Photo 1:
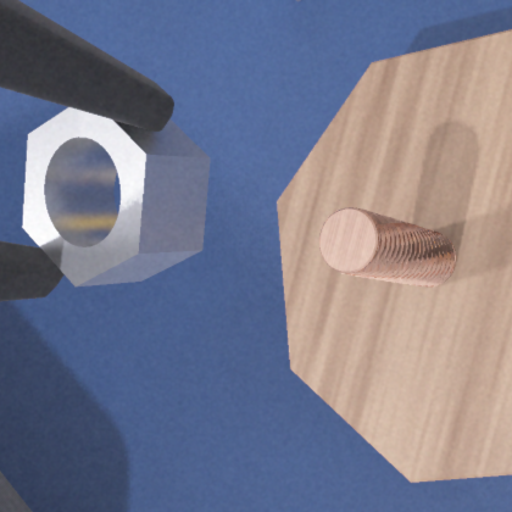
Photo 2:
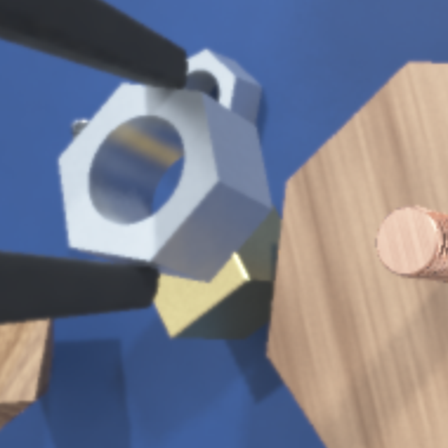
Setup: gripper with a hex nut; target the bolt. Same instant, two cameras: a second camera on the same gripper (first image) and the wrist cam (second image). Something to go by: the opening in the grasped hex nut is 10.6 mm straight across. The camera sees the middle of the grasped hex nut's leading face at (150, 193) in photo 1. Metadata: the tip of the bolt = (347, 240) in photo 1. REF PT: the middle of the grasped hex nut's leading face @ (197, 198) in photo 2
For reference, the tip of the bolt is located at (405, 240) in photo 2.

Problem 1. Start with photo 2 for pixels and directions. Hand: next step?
Tilt the hex nut's back end 10 degrees down in the image, pivoting on its leading end. Then push it straight on.
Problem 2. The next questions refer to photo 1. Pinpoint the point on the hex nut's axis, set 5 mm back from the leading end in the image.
(111, 192)
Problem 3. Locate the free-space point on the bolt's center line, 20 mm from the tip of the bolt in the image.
(268, 222)
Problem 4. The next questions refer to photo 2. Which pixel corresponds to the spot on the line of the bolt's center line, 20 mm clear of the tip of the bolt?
(320, 223)
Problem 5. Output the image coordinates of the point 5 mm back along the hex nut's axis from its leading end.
(162, 182)
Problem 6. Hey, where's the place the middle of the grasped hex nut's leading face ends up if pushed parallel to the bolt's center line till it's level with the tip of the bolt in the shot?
(407, 241)
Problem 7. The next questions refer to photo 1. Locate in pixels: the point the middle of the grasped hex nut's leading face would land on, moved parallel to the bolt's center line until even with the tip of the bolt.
(346, 238)
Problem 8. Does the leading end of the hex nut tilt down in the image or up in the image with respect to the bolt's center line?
Up
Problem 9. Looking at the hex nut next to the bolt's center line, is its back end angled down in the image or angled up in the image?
Down
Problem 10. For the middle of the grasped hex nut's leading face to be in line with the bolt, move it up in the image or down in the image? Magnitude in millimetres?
0 mm
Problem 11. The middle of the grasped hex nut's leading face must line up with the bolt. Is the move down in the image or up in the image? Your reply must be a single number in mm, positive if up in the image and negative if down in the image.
0
